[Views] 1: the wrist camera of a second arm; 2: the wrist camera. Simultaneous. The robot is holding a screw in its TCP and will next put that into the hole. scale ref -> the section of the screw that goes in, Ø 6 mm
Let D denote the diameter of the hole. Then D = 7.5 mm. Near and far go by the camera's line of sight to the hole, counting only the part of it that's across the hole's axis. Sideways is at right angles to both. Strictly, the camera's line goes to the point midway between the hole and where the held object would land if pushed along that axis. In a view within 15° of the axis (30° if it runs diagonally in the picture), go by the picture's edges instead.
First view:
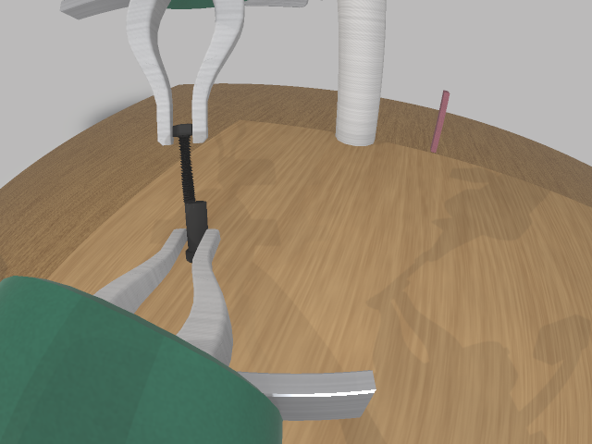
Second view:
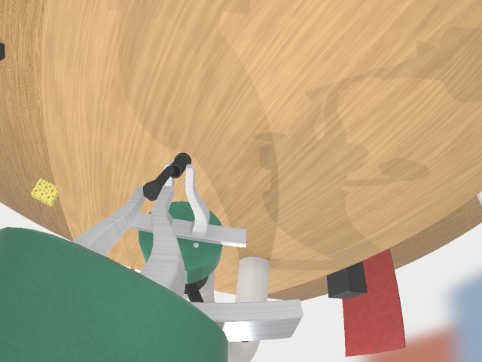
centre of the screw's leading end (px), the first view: (189, 201)
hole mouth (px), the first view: (195, 202)
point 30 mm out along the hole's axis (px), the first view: (194, 135)
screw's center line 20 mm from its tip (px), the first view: (185, 157)
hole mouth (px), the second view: (174, 171)
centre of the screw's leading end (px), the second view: (170, 169)
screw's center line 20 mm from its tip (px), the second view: (159, 181)
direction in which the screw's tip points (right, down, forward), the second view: [0.02, -0.40, 0.92]
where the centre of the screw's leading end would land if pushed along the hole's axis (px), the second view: (170, 169)
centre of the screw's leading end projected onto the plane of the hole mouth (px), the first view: (189, 202)
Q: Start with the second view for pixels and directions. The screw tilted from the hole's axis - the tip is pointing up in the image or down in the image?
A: up
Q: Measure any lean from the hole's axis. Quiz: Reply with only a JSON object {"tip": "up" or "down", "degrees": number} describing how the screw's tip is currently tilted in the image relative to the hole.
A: {"tip": "up", "degrees": 3}
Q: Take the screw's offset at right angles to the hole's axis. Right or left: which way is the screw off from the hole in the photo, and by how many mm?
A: Left, 3 mm
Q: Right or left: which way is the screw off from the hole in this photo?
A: It's off to the left.
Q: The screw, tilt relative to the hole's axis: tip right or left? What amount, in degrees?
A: 3° right
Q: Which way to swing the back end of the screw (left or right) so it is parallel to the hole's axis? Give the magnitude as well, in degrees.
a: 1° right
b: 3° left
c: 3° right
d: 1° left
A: c
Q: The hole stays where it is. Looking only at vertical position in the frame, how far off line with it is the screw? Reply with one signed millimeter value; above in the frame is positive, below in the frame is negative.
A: +1 mm
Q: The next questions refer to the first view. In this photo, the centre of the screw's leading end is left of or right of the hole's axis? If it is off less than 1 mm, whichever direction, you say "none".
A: left
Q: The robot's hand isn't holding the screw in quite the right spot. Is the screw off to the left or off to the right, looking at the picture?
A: It's off to the left.
